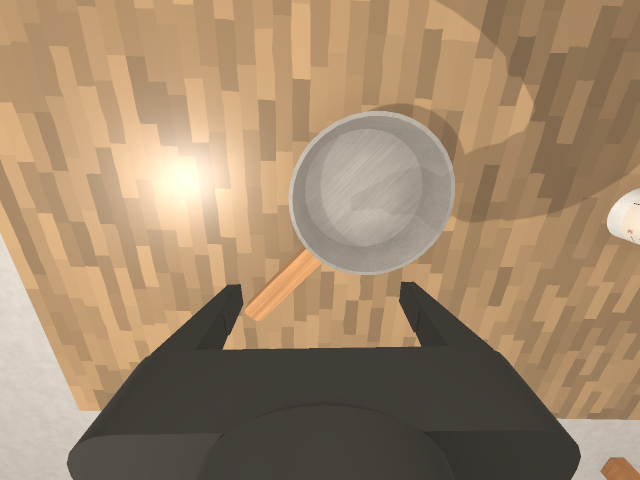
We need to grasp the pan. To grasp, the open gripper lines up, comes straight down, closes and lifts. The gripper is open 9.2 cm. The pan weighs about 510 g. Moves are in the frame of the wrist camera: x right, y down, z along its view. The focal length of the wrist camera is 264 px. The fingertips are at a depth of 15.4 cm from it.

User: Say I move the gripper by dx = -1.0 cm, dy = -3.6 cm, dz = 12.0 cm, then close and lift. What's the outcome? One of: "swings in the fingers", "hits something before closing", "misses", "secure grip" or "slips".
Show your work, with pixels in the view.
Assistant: Open fingertips: (266, 235) and (355, 234)
Their height above the table: 2.0 cm
Way in: clear.
The fingers overlap it by 2.7 cm from their tips.
Width at the pads: 2.0 cm
Once gripped, the pads press on it about 25° from head-on.
Weight: about 510 g
Center of mass: (360, 200), 6.2 cm horizontally from the middle of where it's gripped
That's more twist than the pads can resist.
Answer: swings in the fingers
